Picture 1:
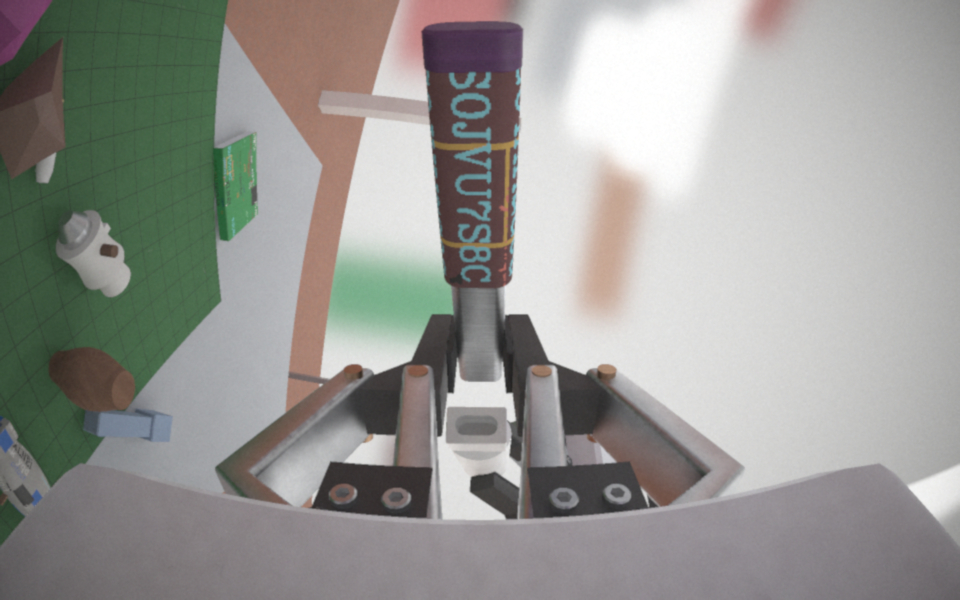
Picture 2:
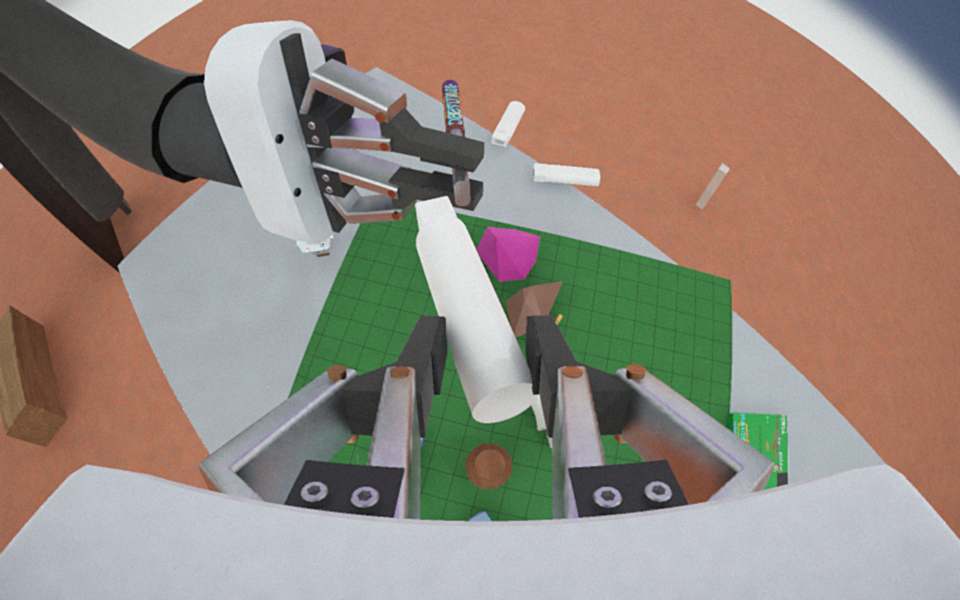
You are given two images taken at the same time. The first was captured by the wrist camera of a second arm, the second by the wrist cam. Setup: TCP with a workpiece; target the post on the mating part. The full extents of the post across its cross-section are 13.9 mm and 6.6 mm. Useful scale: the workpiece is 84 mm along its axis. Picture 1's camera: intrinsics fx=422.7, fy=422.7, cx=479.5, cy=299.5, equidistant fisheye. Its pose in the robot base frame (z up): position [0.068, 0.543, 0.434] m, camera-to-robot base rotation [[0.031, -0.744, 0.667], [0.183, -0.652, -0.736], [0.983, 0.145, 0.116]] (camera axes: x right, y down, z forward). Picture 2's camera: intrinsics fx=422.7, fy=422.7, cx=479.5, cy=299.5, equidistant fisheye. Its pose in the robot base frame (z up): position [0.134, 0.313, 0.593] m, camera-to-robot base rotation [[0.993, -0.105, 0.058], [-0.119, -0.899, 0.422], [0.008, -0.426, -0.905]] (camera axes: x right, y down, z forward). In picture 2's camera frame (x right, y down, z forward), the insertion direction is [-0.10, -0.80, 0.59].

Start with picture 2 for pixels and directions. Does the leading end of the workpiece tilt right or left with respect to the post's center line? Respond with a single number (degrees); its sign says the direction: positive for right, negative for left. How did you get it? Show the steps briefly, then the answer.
Leading end at (433, 219)
50 mm back along its center line: (470, 314)
If it were straight, that would be at (439, 322)
The difference has a component of 32.1 px right
At about 3.06 px/mm, that's 32.1 / 3.06 = 10.5 mm
Its rear end leans asin(10.5 / 50) = 12° that way, so its leading end points left
=> -12
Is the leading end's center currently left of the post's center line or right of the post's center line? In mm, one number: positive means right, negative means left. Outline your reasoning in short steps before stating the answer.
Leading end at (433, 219), post at (462, 193)
Gap along the axis ≈ 13.0 mm
Pushed straight on, it lands at (433, 198)
Its miss has a component of 29.5 px left
Scale that way ≈ 2.36 px/mm
Offset = 29.5 / 2.36 = 12.5 mm
=> -12.5
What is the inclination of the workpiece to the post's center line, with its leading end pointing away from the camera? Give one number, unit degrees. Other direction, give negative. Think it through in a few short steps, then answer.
If it were straight, the workpiece would be seen about 42° from end-on
It's seen about 41° from end-on
Its rear end leans 42 - 41 = 1° towards the camera, so its leading end points away from the camera
=> 1
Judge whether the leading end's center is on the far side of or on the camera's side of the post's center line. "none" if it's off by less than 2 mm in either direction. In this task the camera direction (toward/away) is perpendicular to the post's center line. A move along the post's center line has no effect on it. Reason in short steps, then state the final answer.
Picture 2: leading end at (433, 219), post at (462, 193)
Picture 1: leading end at (476, 425), post at (480, 373)
Let g be the gap along the axis, d the offset away from picture 2's camera, and s the offset to the right in picture 2
s ≈ -12.5 mm
In picture 2 it looks 8.7 mm out along the axis: 0.63 g + 0.78 d + 0.04 s = 8.7
In picture 1 it looks -1.9 mm across the axis (right is positive): -1.0 d + 0.04 s = -1.9
Solving: g = 12.9 mm, d = 1.4 mm
=> none
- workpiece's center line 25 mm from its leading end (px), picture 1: (479, 440)
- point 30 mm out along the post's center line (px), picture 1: (481, 415)
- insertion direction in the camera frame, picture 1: [-0.02, -0.68, -0.73]
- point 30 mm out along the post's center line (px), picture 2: (468, 243)
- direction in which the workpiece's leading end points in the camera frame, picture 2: [-0.31, -0.75, 0.59]
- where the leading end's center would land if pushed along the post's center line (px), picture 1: (475, 407)
